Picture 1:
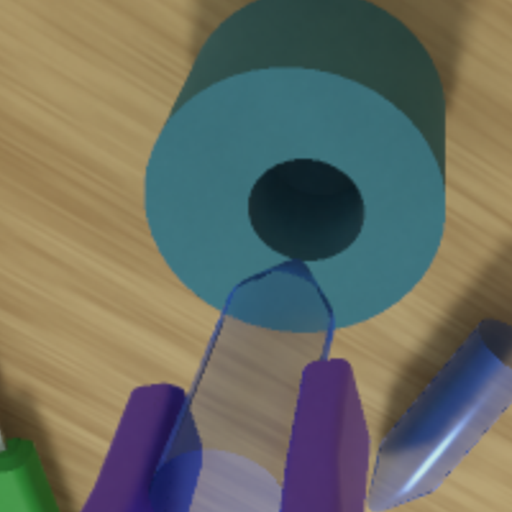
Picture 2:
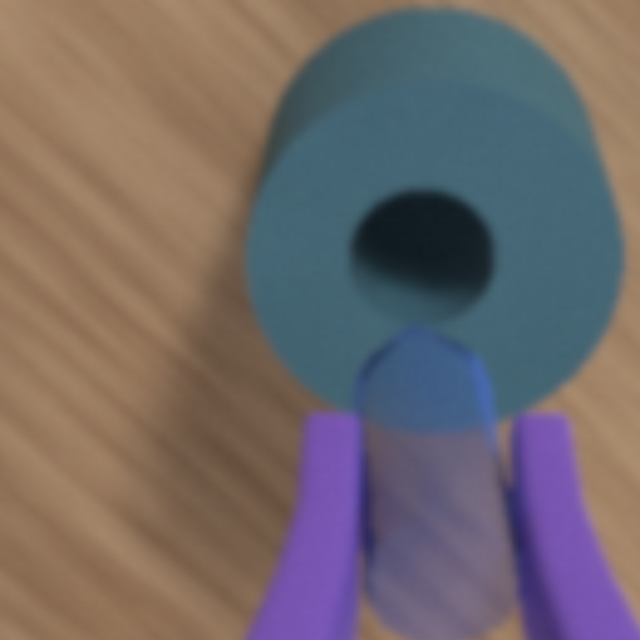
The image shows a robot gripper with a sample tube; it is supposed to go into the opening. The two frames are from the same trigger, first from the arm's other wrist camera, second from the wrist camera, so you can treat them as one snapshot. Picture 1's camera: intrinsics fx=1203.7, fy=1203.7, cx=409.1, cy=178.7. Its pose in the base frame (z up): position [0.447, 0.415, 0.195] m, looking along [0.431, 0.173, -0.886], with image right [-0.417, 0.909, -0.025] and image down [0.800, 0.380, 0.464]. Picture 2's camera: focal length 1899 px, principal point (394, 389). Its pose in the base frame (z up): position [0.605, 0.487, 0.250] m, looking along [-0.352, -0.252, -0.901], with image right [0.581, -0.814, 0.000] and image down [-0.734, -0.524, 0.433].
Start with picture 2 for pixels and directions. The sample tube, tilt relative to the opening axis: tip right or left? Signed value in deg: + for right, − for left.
-2

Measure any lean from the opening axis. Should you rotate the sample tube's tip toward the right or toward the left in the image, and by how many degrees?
Toward the right, 2°

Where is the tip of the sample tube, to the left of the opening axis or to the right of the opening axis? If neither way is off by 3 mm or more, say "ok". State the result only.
ok

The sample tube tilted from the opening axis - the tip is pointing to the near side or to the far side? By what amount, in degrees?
Near side, 3 degrees

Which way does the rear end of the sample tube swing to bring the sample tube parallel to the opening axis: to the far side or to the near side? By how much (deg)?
Near side, 3 degrees

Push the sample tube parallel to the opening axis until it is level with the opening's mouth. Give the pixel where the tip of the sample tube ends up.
(413, 272)

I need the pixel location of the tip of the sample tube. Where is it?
(415, 340)

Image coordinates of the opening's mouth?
(422, 258)

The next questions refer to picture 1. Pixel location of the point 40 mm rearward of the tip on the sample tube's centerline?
(234, 455)

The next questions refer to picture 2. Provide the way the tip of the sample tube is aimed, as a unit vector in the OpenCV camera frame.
[-0.04, -0.47, 0.88]

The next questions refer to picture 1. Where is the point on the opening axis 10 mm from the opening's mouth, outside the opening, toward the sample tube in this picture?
(299, 244)

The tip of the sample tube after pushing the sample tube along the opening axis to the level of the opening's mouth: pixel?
(310, 199)

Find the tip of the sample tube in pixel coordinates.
(295, 270)

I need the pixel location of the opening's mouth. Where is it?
(306, 211)

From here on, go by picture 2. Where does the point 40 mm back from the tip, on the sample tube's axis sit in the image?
(438, 532)

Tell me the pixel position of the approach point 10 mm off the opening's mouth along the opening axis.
(423, 290)

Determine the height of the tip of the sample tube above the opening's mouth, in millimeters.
20.2 mm

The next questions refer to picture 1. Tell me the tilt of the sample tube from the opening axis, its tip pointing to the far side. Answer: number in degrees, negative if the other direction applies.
1
